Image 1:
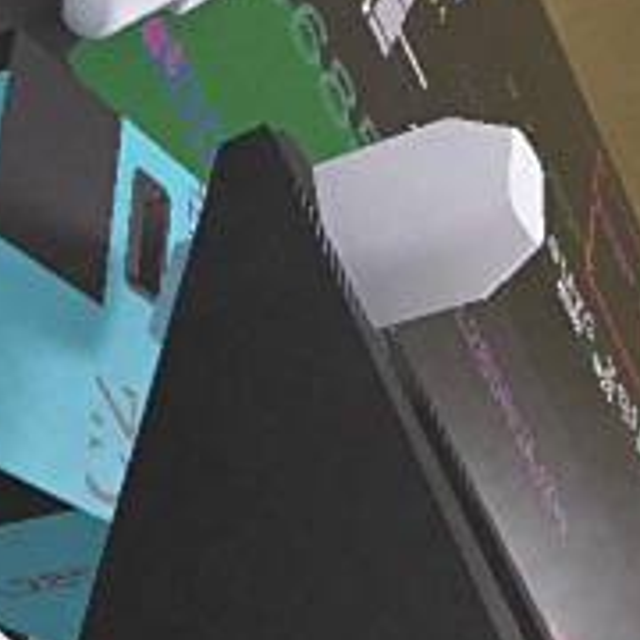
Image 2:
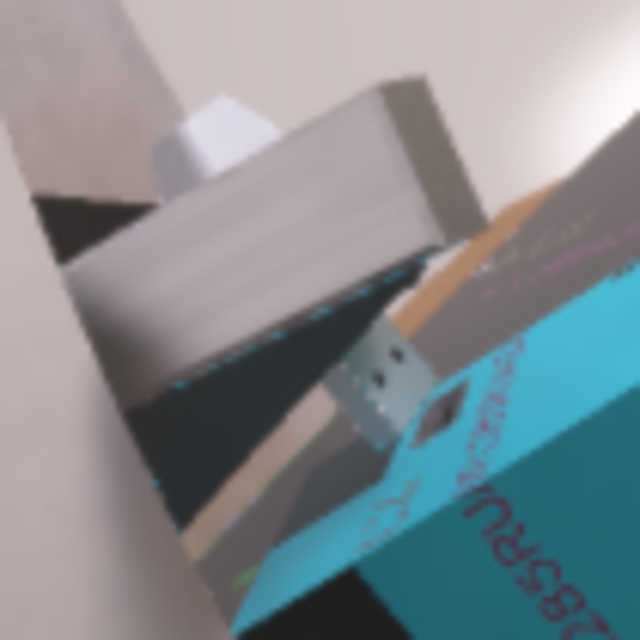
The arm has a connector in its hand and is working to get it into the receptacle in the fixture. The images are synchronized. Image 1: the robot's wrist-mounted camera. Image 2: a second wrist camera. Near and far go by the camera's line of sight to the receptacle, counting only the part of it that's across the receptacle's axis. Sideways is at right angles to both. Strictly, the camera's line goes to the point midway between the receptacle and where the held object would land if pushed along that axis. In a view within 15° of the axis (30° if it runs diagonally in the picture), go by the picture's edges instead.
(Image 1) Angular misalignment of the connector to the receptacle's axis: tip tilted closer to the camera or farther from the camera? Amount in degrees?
3° farther
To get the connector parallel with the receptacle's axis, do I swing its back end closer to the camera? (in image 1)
no
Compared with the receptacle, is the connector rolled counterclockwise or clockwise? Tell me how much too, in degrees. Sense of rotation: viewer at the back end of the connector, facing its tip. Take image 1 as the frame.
16° clockwise
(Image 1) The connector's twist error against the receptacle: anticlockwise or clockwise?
The twist error is clockwise.
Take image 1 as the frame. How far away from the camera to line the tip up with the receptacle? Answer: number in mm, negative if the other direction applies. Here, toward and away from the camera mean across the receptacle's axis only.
5.0
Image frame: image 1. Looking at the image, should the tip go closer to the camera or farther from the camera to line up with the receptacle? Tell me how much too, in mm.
5.0 mm farther
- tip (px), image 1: [172, 300]
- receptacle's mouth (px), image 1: [148, 236]
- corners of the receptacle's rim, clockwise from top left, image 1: [139, 174], [166, 196], [158, 300], [129, 279]
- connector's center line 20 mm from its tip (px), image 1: [340, 245]
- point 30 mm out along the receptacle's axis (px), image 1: [401, 157]
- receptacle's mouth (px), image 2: [441, 413]
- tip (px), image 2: [408, 416]
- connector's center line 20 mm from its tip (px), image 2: [293, 270]
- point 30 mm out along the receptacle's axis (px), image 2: [289, 194]
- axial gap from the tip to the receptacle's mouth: 3.8 mm
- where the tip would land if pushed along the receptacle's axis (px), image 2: [429, 443]
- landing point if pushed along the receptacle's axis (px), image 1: [141, 308]
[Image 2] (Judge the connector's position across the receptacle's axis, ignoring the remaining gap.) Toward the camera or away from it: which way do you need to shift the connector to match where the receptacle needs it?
Away
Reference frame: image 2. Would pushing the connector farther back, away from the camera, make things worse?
No
